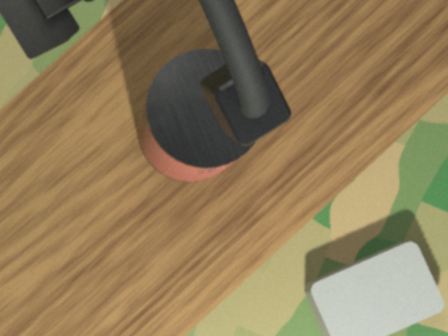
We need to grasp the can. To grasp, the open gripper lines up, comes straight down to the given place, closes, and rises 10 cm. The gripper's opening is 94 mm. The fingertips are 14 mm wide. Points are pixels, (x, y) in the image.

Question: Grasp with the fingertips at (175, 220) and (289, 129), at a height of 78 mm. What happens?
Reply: It slips out as the fingers close.
